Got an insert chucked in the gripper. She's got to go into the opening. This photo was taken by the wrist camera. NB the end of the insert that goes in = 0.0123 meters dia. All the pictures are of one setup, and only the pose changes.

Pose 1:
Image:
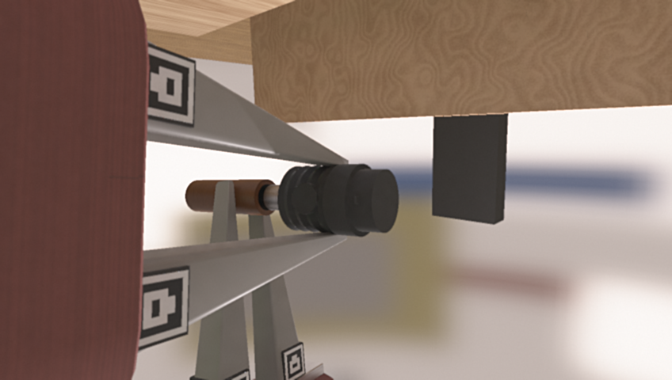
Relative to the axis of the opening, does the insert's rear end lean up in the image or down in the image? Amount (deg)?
0°
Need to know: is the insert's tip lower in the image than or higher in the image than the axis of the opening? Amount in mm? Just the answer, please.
0.0 mm
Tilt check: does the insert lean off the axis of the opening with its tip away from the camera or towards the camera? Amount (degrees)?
0°
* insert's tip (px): (271, 197)

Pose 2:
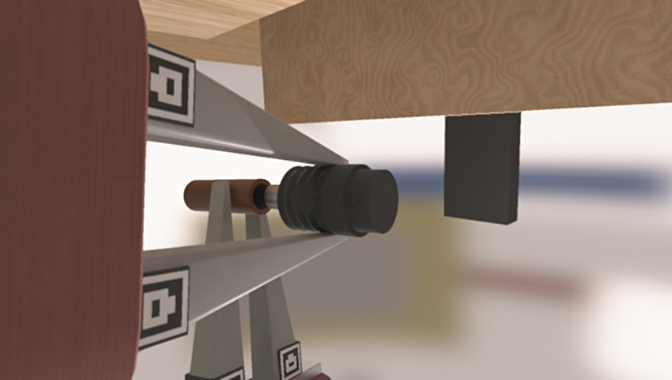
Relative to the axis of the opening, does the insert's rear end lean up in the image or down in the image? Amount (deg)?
down, 1°
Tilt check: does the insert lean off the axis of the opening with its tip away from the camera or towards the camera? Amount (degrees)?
0°
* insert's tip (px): (272, 196)

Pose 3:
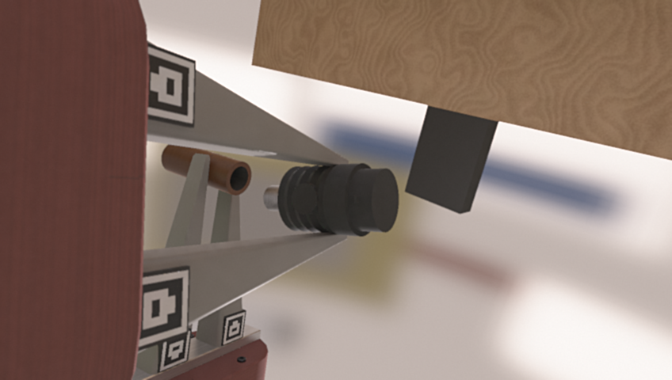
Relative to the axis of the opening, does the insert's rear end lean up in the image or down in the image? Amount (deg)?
up, 14°
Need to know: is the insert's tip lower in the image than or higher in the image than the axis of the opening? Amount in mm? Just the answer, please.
lower, 3.9 mm
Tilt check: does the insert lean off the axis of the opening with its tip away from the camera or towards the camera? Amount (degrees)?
away, 6°
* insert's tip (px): (271, 198)

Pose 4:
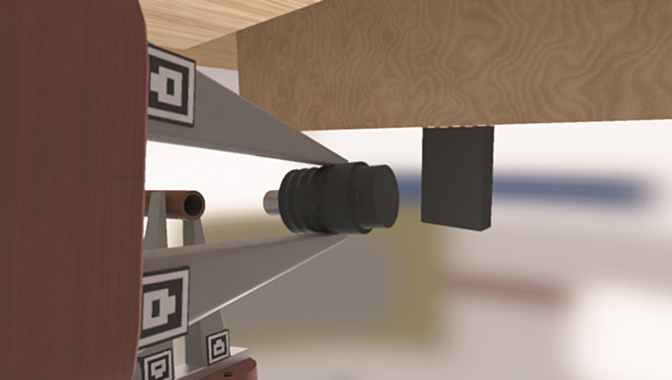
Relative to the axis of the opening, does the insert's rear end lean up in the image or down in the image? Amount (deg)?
up, 4°
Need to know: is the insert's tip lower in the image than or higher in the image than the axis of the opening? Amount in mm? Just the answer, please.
higher, 2.7 mm
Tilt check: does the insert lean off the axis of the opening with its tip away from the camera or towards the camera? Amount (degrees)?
towards, 1°
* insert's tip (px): (270, 202)

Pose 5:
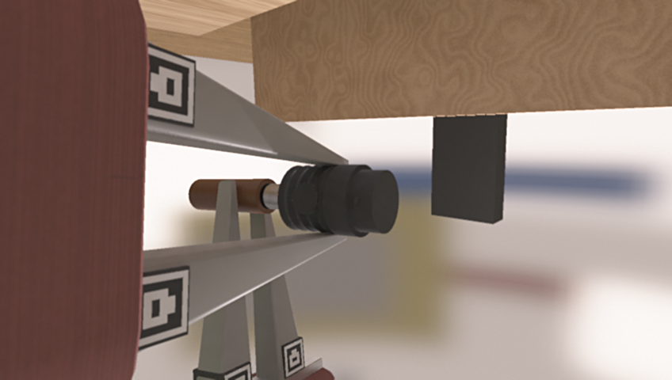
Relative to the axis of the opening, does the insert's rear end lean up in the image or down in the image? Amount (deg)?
down, 1°
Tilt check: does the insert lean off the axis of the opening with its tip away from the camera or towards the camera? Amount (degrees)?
0°
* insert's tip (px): (271, 196)

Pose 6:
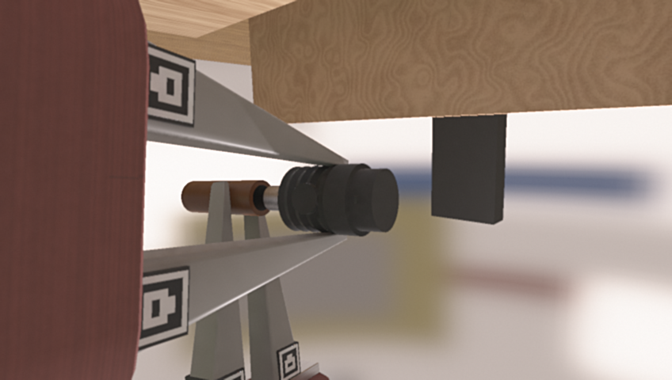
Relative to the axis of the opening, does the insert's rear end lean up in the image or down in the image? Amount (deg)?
0°
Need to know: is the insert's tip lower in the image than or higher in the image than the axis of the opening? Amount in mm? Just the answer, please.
0.0 mm
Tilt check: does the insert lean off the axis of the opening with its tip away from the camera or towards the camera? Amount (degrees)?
0°
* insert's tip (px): (271, 198)

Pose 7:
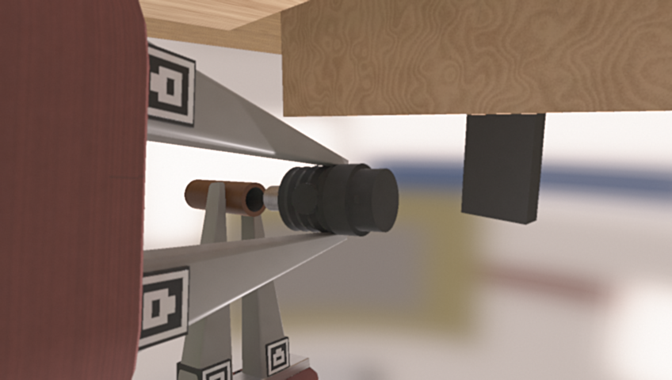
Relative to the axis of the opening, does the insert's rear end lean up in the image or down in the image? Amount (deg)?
up, 3°
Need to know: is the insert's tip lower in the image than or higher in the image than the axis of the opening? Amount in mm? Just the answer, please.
higher, 1.5 mm
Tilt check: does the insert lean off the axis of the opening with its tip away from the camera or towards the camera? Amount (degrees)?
towards, 5°
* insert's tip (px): (271, 198)

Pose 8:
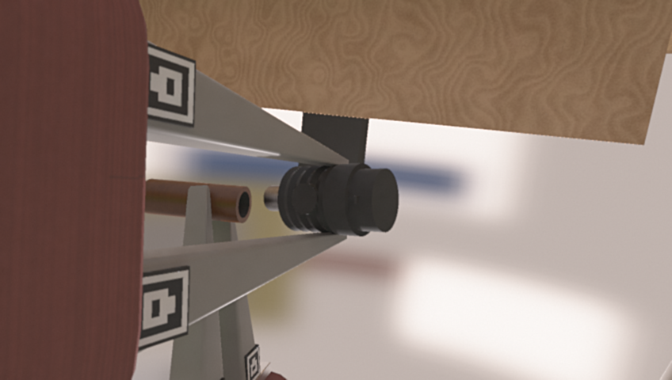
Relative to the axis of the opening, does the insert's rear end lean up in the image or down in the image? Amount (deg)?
up, 3°
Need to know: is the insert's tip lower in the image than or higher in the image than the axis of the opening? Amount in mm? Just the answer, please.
higher, 4.4 mm
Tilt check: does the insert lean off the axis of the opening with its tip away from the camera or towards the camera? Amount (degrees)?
away, 21°
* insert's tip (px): (271, 198)
